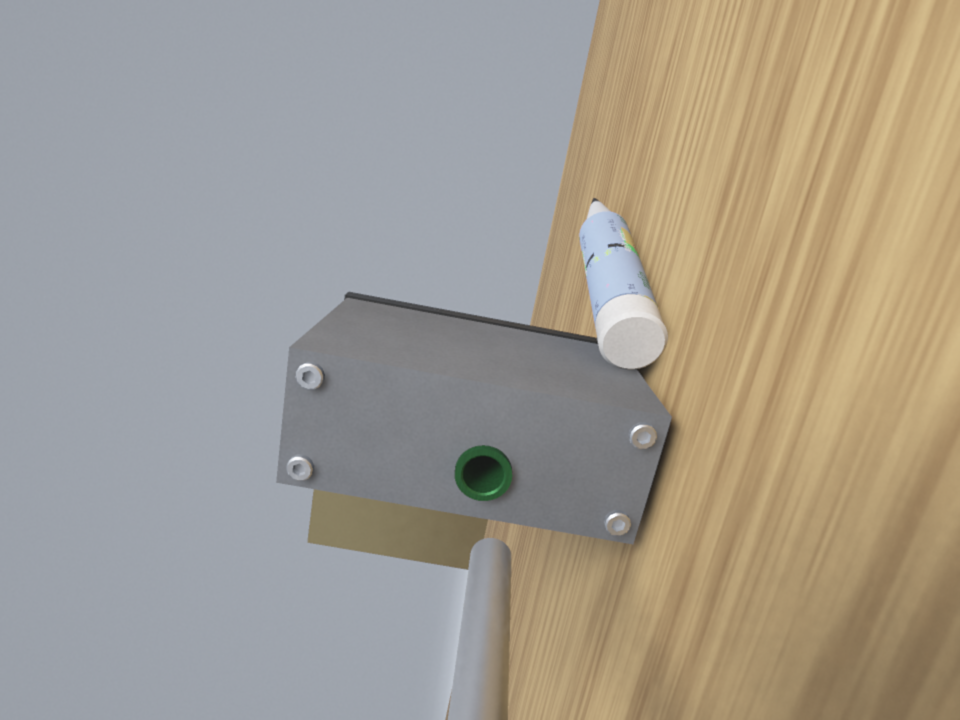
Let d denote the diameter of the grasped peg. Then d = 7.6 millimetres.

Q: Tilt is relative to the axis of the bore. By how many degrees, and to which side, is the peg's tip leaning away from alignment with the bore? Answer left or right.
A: 3 degrees, right
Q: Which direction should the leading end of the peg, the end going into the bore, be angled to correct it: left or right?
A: left
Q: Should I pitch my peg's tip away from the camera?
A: No.
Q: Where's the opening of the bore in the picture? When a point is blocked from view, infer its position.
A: (483, 475)
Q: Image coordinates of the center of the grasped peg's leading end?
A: (491, 554)
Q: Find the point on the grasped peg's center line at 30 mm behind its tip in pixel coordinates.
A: (481, 679)
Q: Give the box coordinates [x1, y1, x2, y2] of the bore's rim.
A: [462, 456, 503, 493]
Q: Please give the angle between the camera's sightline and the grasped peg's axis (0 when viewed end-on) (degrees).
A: 33 degrees
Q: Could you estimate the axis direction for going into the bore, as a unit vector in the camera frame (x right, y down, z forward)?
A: [0.02, -0.29, 0.96]
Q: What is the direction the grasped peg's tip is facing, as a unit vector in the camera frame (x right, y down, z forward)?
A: [0.06, -0.26, 0.96]
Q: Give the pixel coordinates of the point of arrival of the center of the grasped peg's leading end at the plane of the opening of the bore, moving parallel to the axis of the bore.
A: (491, 476)
